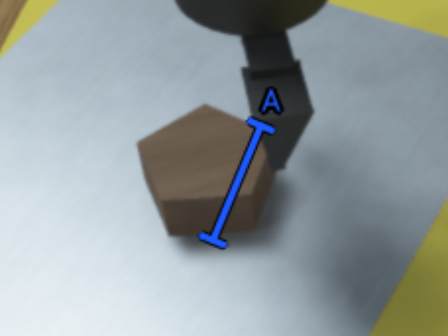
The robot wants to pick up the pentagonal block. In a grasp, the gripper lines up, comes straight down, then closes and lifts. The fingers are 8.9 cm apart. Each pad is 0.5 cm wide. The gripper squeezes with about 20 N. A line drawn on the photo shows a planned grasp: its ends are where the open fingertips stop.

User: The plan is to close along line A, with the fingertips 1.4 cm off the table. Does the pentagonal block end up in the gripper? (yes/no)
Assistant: yes
